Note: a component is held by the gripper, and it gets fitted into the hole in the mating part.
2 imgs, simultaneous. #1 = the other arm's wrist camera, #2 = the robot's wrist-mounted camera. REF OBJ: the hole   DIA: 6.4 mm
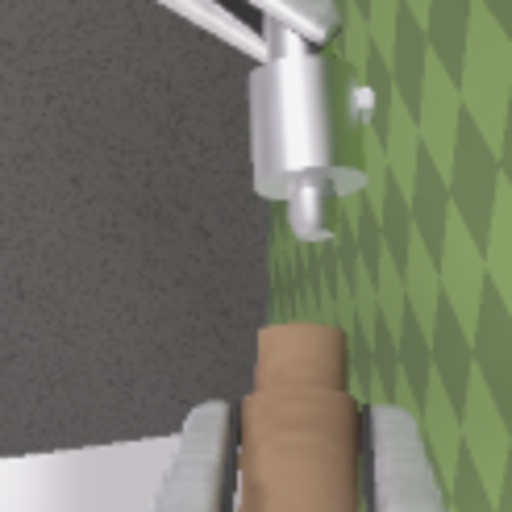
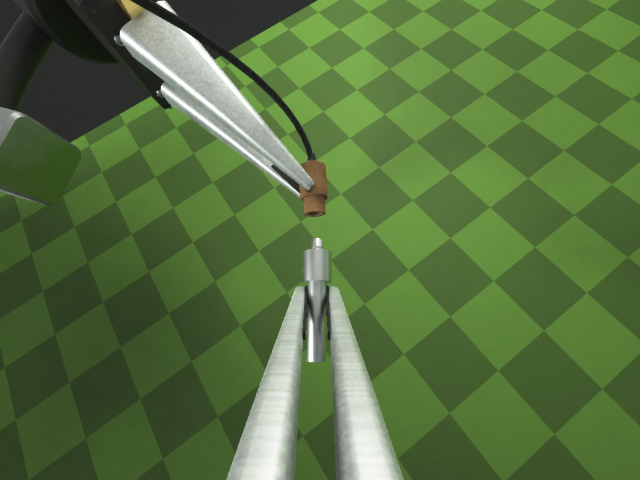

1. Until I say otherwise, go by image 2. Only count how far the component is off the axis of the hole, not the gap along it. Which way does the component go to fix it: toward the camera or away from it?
Toward the camera, 1.2 mm.
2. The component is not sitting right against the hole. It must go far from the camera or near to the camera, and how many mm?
Near to the camera, by 1.2 mm.
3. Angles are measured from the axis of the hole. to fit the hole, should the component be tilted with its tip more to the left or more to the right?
left
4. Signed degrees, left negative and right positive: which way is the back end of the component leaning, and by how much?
-4°
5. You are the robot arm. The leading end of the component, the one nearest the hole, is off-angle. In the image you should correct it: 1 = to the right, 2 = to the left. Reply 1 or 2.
2
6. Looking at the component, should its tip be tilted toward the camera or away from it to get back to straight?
toward
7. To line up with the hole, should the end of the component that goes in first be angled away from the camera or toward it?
toward
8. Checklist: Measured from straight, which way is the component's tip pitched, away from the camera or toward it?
The tip is pitched 6° away from the camera.
